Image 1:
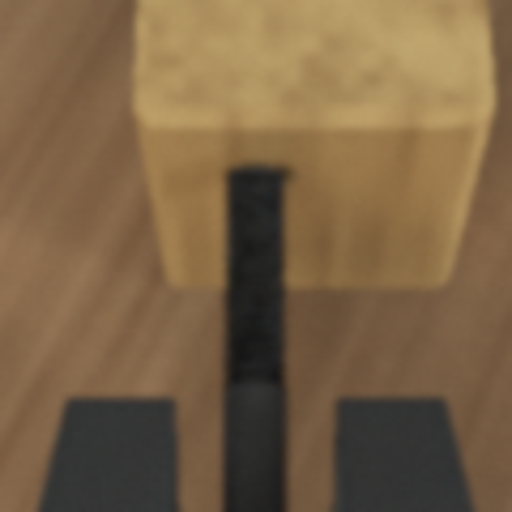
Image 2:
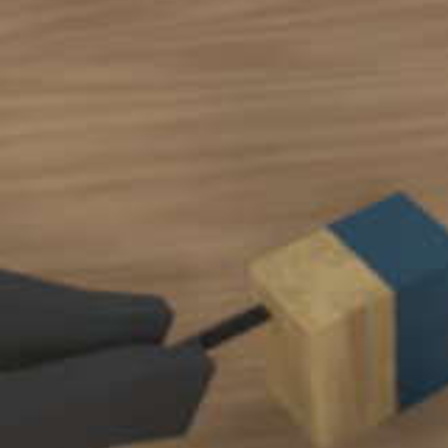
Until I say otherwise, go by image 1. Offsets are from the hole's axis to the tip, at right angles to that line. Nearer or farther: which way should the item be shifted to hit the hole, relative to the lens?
Farther
